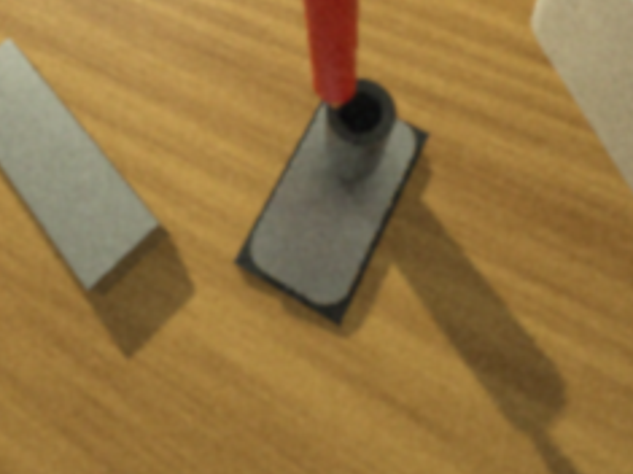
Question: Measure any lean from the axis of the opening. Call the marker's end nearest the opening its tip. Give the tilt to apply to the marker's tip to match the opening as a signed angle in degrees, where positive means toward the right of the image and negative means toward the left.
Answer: -2°
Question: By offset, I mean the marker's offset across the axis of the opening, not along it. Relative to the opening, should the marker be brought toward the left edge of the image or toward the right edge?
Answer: It should be brought toward the right edge.
